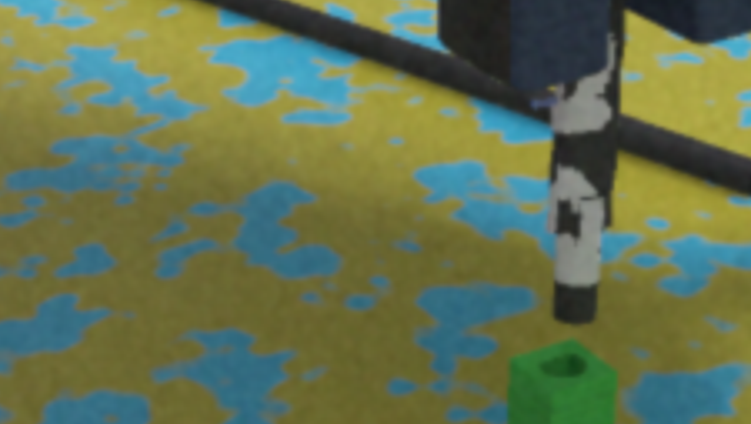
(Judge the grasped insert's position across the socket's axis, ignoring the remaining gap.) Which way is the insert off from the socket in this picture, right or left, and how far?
Right, 0.8 mm
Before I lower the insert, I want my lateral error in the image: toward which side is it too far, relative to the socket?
The right.
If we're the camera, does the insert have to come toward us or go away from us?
toward us
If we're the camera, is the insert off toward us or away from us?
away from us
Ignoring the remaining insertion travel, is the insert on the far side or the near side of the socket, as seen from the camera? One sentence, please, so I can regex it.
It is on the far side.
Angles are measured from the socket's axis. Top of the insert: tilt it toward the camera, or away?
Toward
